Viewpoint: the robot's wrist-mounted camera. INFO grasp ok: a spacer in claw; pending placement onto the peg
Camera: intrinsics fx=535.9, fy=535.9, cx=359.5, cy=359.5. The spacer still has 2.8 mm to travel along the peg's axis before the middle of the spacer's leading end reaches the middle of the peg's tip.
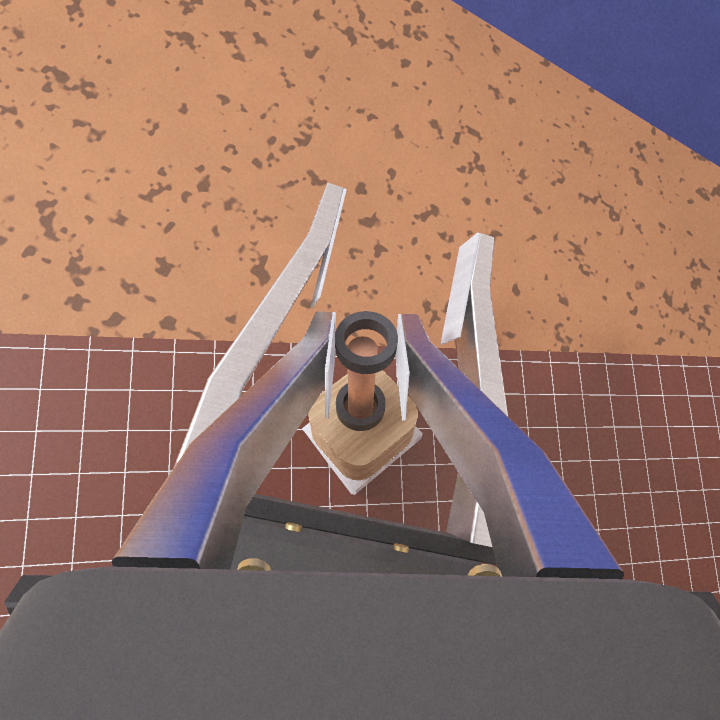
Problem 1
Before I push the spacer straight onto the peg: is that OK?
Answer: Yes. It's lined up and straight, so push it straight on.
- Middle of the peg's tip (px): [362, 349]
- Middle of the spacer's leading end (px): [365, 347]
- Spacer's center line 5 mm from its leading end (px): [366, 339]
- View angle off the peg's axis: 30 deg
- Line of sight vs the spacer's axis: 30 deg
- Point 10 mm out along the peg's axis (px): [363, 333]
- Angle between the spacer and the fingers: 57 deg
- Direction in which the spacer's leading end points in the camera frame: [-0.02, 0.48, 0.87]
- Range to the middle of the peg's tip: 18.6 cm
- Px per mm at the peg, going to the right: 2.9
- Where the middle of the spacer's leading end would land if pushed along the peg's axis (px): [365, 351]
